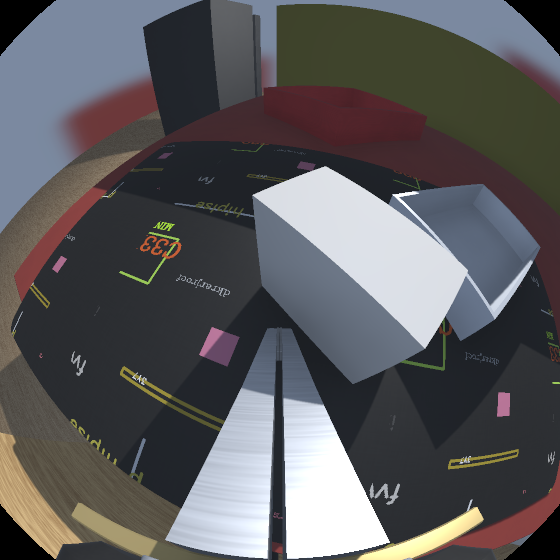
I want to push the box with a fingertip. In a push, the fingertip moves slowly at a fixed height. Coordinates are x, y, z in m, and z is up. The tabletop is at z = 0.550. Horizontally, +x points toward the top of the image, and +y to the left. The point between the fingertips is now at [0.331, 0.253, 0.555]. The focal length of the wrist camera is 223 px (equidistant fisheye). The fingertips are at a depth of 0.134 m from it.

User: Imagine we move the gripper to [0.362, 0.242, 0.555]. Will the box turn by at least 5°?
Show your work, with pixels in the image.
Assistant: The push goes from [279, 331] to [295, 288].
In the image, it goes mostly up.
The center of mass is at [344, 279]. Projected to the push's height, it's at [332, 307].
The push's line passes left of the center of mass.
Pushing up, left of the center of mass, turns it clockwise.
Answer: Yes.
